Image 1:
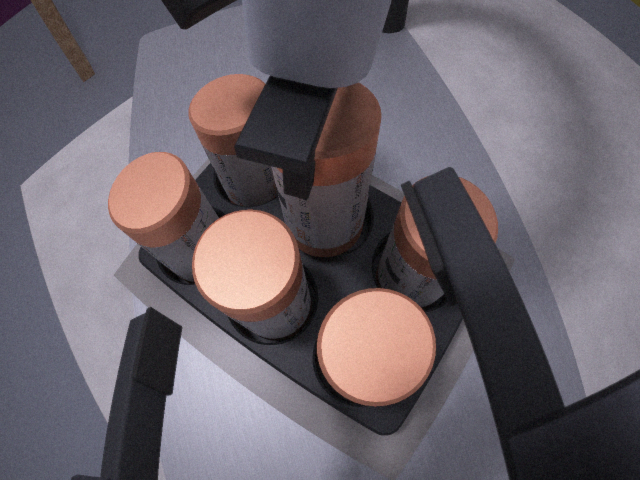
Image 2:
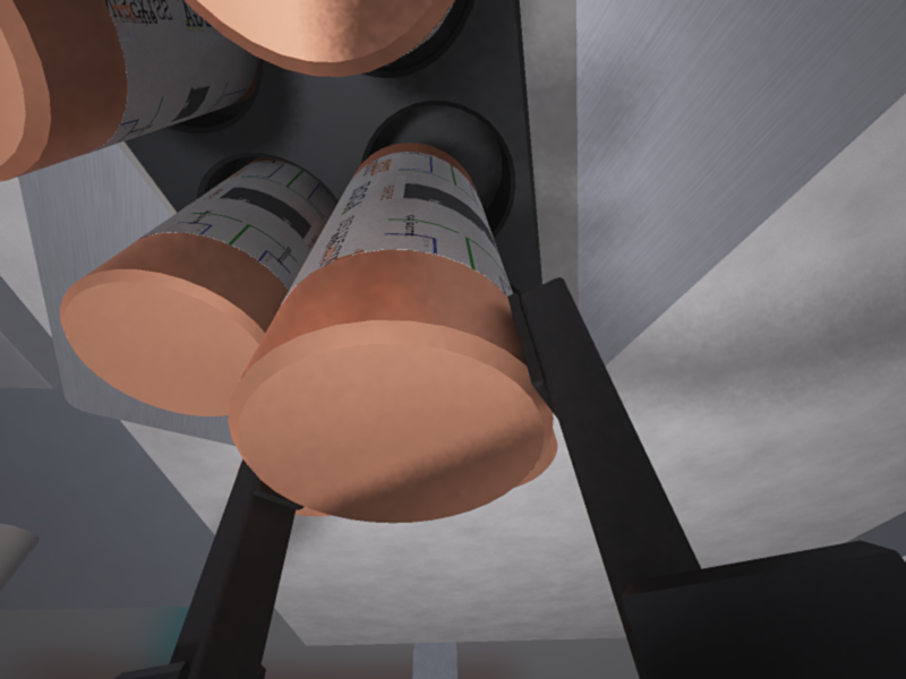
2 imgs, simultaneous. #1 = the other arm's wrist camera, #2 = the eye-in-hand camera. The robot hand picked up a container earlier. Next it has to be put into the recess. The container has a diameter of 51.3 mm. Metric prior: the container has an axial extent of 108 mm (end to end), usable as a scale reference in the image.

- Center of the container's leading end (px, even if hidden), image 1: [324, 222]
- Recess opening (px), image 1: [329, 215]
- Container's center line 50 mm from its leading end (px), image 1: [323, 182]
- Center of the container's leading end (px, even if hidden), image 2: [414, 214]
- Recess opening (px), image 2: [438, 192]
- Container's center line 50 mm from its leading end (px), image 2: [409, 277]
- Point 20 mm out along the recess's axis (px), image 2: [438, 211]
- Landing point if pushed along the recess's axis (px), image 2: [415, 205]
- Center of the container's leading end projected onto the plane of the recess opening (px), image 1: [324, 228]
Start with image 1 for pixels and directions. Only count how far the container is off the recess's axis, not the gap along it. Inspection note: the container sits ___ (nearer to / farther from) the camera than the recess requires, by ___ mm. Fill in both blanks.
Nearer to, 10 mm
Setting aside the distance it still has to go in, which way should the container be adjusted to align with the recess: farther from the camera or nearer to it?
Farther
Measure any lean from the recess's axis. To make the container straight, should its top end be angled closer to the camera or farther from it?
It should be angled closer to the camera.
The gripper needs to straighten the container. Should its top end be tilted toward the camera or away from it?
toward
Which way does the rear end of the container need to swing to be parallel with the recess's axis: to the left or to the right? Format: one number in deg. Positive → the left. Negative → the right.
0
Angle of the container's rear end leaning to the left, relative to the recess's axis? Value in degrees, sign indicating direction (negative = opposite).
0
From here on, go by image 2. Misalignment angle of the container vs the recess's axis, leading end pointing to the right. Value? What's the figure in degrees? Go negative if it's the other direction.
-1
